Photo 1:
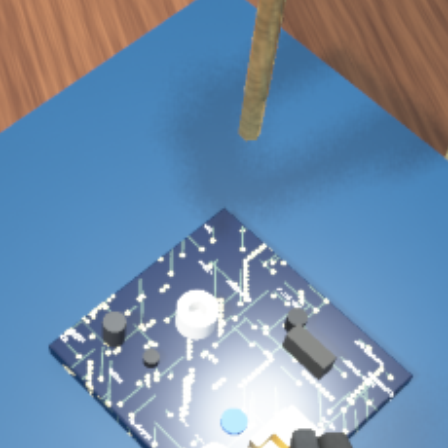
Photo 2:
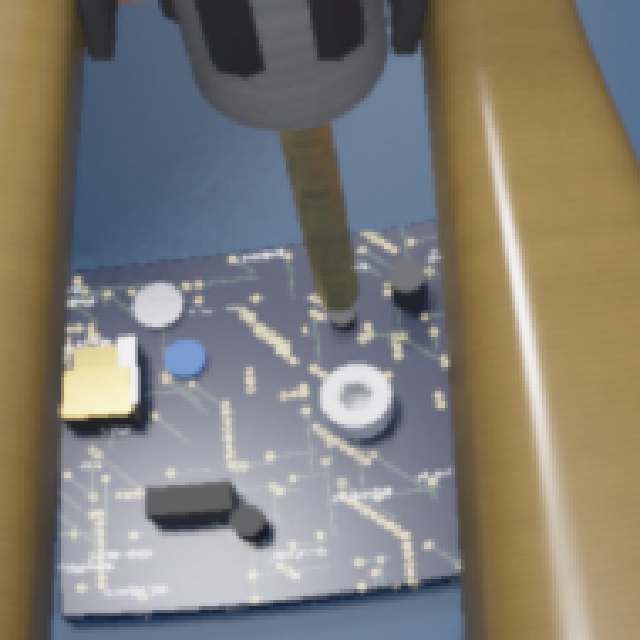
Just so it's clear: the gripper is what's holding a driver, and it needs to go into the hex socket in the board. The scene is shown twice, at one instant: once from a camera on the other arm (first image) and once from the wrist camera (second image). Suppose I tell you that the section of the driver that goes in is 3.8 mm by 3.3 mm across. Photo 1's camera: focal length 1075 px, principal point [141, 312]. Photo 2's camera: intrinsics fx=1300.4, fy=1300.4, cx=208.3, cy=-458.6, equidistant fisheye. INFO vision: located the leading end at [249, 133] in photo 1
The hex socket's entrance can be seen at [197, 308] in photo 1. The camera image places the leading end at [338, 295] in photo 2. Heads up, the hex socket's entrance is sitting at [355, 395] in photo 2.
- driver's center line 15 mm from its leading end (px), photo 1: [259, 72]
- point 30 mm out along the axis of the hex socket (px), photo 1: [212, 228]
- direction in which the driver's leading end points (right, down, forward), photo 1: [-0.02, 0.48, 0.88]
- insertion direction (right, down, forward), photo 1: [-0.04, 0.47, 0.88]
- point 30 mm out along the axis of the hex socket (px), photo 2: [330, 303]
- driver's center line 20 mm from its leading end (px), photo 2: [317, 191]
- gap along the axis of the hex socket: 49.0 mm
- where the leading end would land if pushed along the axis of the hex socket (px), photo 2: [378, 449]
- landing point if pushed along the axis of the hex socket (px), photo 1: [218, 280]
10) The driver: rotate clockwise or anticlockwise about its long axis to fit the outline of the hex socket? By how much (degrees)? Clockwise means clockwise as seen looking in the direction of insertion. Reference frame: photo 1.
Can't tell exactly from this view: probably between 8.0 deg clockwise and 20.0 deg anticlockwise. A closer look or another angle would help.
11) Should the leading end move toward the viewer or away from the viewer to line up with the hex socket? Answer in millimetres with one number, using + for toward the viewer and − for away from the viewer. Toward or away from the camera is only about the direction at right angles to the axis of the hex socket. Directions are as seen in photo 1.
7.4
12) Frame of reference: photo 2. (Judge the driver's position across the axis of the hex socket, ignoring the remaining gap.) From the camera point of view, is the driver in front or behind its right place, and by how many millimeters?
In front, 8.0 mm
